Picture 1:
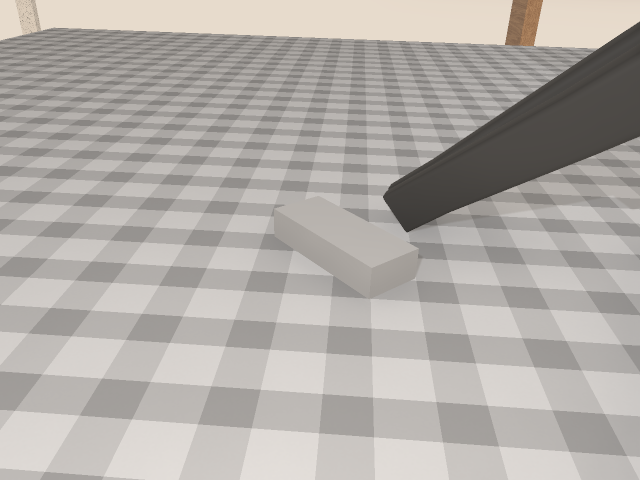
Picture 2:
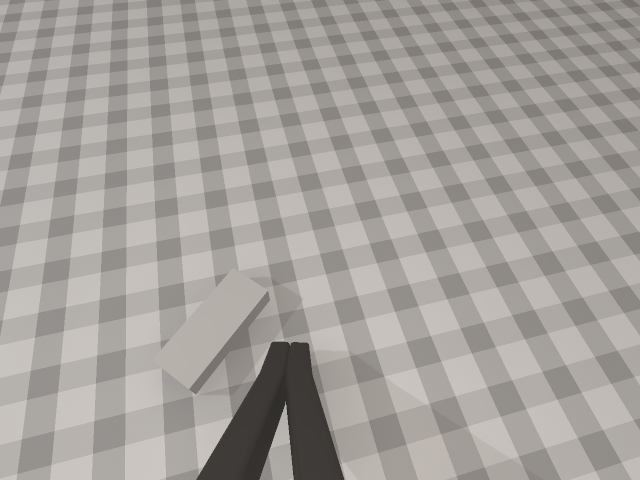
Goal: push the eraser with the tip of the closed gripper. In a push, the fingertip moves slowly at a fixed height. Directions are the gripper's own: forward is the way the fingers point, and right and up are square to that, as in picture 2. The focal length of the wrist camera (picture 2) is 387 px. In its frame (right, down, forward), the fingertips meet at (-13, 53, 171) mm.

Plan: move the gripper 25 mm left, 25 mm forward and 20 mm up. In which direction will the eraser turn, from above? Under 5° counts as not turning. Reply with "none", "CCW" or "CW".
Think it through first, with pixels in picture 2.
The push goes from (289, 359) to (242, 290).
In picture 2, it goes mostly up.
The center of mass is at (215, 327).
The push's line passes right of the center of mass.
Pushing up, right of the center of mass, turns it counterclockwise.
Answer: CCW
